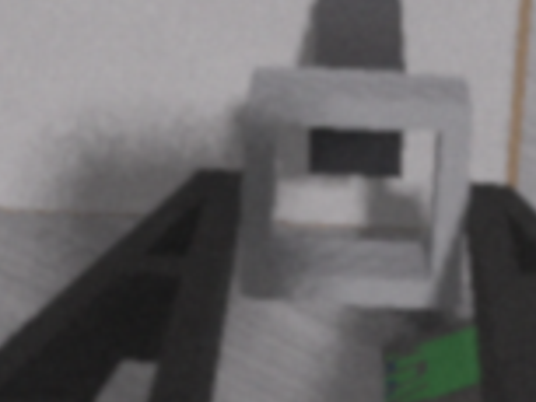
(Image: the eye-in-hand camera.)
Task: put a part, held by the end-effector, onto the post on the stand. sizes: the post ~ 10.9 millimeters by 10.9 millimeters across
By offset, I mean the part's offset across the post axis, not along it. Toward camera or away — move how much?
1 mm toward the camera.
